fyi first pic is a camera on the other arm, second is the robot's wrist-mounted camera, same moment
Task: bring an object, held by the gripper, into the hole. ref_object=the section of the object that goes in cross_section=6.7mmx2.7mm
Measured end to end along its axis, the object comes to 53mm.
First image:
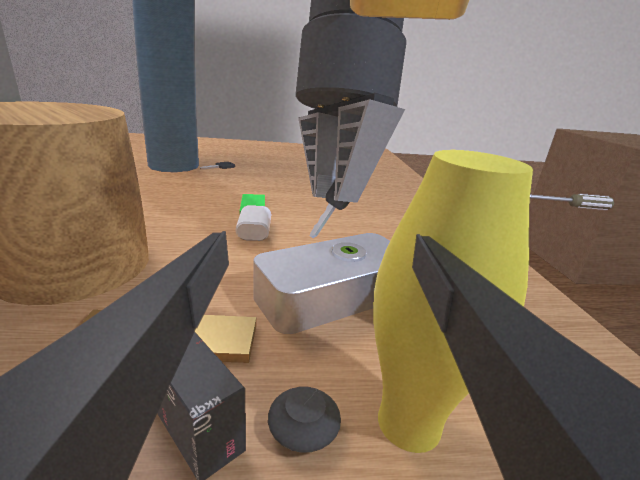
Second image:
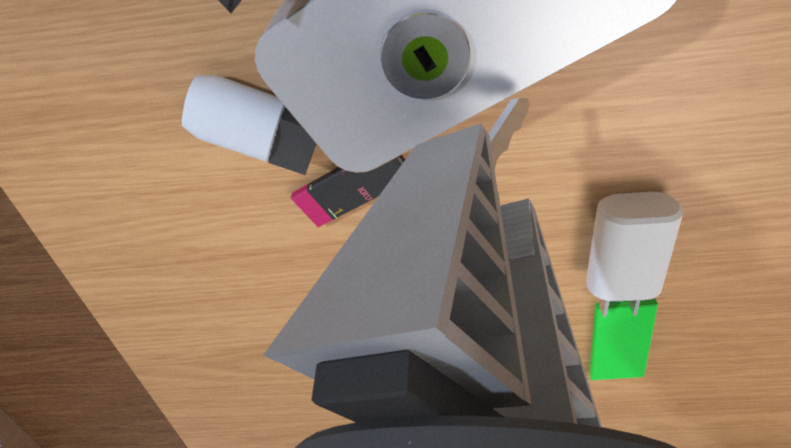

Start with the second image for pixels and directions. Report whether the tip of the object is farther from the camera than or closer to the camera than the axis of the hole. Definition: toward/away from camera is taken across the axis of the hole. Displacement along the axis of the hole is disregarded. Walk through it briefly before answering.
The second image: leading end at [524, 101], hole at [424, 59]
The first image: leading end at [311, 237], hole at [349, 249]
Let g be the gap along the axis, d the offset away from the second image's camera, and s the offset to the right in the second image
s ≈ 24.5 mm
In the second image it looks 12.3 mm out along the axis: 0.38 g + 0.9 d - 0.19 s = 12.3
In the first image it looks 5.8 mm out along the axis: 0.89 g + 0.42 d - 0.15 s = 5.8
Solving: g = 2.2 mm, d = 17.9 mm
Answer: farther
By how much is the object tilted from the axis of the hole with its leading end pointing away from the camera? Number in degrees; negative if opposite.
-11
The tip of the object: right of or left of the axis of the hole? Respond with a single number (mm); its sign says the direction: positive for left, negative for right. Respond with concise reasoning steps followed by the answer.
Leading end at [524, 101], hole at [424, 59]
Gap along the axis ≈ 2.2 mm
Pushed straight in, it lands at [523, 98]
Its miss has a component of 89.8 px right
Scale that way ≈ 3.66 px/mm
Offset = 89.8 / 3.66 = 24.5 mm
Answer: -24.5
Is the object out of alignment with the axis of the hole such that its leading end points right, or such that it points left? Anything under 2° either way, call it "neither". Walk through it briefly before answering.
Leading end at [524, 101]
10 mm back along its center line: [509, 124]
If it were straight, that would be at [529, 118]
The difference has a component of 20.5 px left
At about 3.83 px/mm, that's 20.5 / 3.83 = 5.4 mm
Its back end leans asin(5.4 / 10) = 33° that way, so its leading end points right
Answer: right
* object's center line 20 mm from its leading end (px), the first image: [326, 214]
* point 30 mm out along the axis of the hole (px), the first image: [354, 210]
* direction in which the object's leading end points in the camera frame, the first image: [-0.56, 0.82, 0.11]
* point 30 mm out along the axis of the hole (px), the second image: [425, 110]
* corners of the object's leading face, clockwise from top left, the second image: [518, 99], [527, 98], [529, 103], [521, 105]
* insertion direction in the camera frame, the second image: [0.04, -0.63, 0.78]
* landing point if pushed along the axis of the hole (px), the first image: [311, 239]
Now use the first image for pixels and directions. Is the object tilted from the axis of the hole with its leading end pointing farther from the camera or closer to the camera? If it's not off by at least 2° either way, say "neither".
closer
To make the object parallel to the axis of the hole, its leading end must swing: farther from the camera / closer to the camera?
farther
